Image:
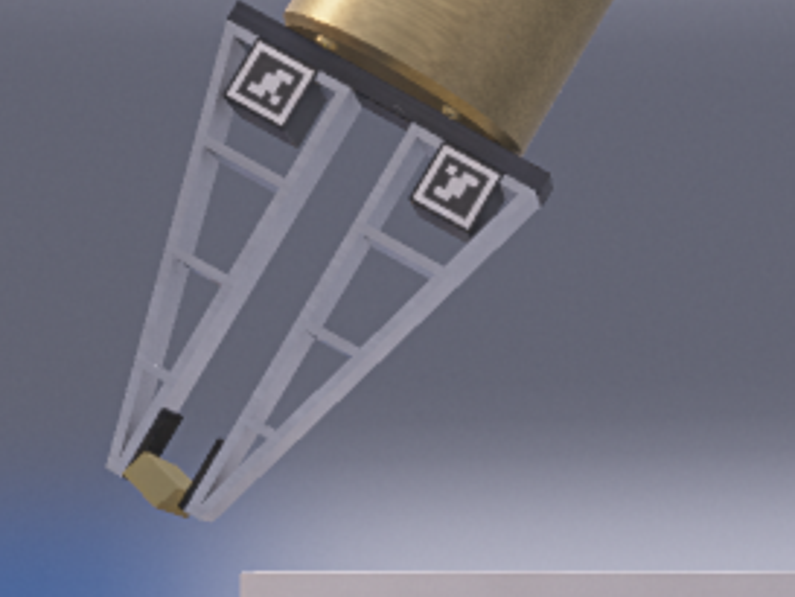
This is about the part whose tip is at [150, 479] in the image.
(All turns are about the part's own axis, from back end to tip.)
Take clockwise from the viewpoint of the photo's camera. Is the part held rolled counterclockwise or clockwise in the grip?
Clockwise

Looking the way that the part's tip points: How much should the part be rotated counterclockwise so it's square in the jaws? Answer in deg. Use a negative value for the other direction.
-18

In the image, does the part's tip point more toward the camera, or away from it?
Toward

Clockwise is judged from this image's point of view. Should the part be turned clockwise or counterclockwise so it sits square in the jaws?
Counterclockwise

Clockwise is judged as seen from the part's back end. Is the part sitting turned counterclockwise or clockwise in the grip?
Counterclockwise
